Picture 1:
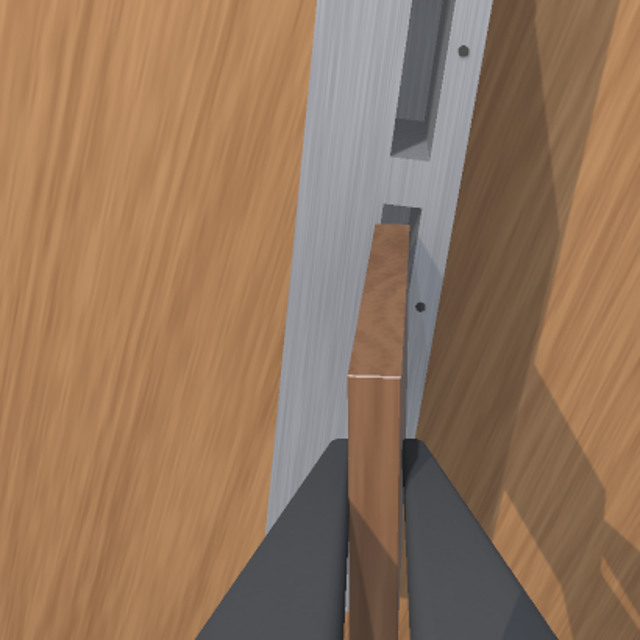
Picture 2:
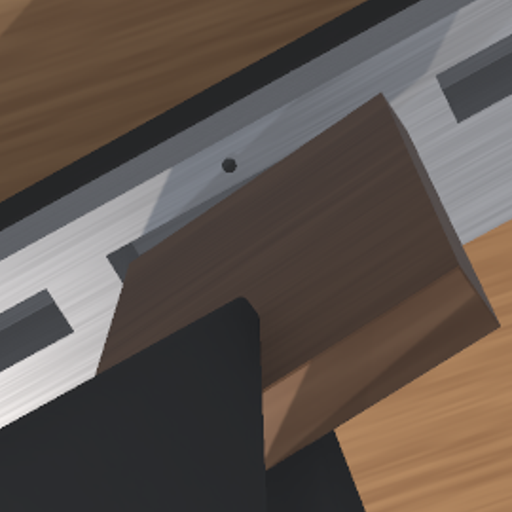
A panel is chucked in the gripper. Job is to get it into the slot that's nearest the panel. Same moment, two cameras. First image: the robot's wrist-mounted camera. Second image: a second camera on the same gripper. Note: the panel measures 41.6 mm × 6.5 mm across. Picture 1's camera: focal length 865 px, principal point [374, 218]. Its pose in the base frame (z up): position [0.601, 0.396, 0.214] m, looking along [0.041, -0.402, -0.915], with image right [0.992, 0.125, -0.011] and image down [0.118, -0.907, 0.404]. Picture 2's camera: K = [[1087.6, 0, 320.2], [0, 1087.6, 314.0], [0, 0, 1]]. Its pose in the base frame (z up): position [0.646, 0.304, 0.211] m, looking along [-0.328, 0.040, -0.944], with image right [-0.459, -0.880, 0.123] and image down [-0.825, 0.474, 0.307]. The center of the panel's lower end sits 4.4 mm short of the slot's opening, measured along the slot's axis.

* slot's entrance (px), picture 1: [388, 302]
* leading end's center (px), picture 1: [391, 324]
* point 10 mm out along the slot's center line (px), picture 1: [388, 328]
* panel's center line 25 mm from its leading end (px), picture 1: [386, 384]
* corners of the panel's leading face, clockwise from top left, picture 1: [375, 223], [409, 224], [406, 419], [374, 418]
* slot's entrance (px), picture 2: [252, 205]
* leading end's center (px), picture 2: [266, 198]
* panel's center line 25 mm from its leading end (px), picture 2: [266, 266]
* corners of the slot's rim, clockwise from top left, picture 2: [105, 255], [374, 109], [397, 156], [133, 300]
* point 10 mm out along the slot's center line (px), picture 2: [256, 222]
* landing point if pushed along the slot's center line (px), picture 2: [263, 192]
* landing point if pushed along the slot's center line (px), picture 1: [391, 313]
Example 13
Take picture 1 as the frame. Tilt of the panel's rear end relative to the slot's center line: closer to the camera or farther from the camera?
closer
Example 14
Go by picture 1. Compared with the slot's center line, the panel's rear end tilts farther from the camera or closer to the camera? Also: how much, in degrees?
7 degrees closer
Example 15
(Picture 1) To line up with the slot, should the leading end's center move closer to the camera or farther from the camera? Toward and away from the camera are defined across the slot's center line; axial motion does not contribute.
closer
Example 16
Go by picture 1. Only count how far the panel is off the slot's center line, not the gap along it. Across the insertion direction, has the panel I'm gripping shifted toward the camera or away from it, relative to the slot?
It has shifted away from the camera.
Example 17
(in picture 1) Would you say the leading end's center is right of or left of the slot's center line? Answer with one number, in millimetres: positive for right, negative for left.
+1
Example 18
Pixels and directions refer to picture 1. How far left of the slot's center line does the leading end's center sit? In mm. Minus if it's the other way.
-1
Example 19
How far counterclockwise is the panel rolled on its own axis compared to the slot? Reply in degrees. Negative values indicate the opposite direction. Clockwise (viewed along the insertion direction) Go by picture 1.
+7
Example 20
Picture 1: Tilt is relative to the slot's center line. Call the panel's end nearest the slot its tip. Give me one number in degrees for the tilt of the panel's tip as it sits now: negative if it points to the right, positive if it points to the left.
-2°
